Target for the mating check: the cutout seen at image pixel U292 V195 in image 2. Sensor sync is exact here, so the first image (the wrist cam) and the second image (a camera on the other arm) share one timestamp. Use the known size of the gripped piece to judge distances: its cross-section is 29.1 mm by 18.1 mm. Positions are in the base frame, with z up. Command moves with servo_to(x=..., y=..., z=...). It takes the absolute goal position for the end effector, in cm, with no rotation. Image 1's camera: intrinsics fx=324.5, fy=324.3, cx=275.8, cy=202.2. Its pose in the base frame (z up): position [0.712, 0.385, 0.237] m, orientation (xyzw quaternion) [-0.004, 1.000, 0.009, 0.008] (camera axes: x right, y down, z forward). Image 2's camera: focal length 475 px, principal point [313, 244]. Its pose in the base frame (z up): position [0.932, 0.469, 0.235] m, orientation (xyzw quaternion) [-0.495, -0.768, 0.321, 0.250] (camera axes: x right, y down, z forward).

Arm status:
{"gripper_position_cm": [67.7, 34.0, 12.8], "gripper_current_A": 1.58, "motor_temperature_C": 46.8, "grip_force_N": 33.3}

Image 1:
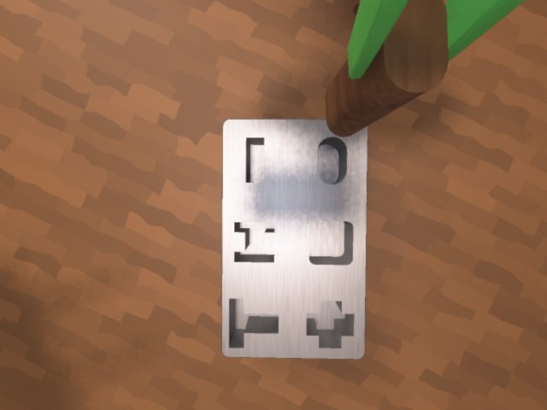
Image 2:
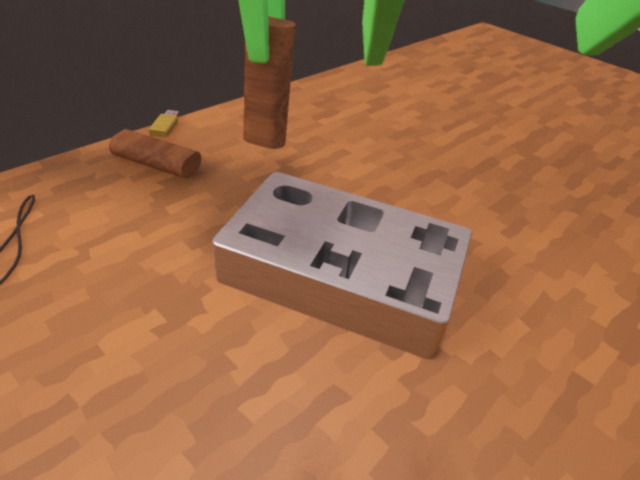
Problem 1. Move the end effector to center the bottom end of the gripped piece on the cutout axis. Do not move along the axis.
servo_to(x=67.7, y=36.2, z=12.8)
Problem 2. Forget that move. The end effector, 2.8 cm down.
servo_to(x=67.7, y=34.0, z=10.0)
